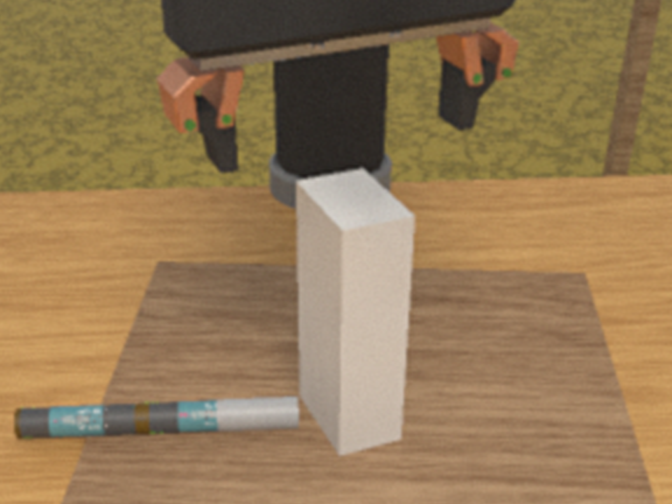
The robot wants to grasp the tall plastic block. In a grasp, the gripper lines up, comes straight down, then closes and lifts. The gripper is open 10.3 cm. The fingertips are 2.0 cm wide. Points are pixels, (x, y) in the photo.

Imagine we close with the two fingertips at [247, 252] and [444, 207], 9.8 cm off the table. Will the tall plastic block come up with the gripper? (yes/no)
yes
